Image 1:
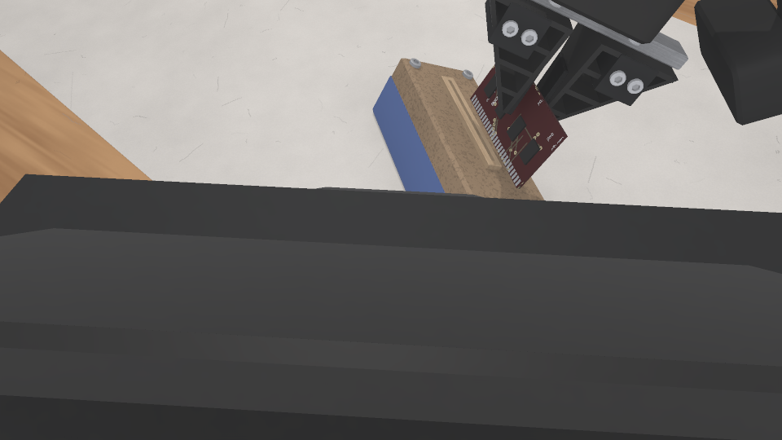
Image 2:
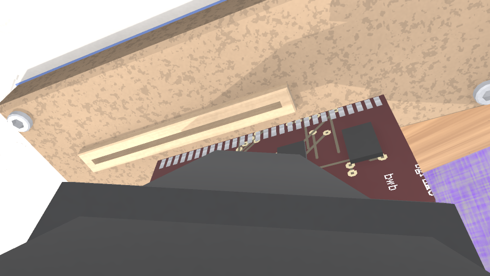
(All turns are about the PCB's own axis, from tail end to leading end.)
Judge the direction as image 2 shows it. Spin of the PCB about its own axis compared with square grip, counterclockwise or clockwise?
counterclockwise
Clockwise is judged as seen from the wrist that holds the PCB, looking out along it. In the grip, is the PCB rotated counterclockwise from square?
yes
